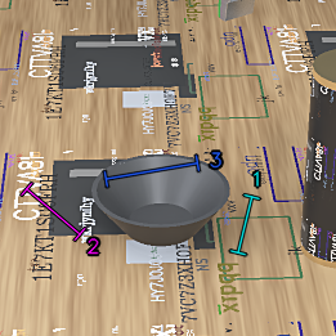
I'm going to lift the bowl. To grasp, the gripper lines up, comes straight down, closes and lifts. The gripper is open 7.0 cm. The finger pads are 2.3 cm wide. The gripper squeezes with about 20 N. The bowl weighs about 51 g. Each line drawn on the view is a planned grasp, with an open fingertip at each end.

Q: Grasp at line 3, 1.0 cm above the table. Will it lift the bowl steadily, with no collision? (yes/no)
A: no
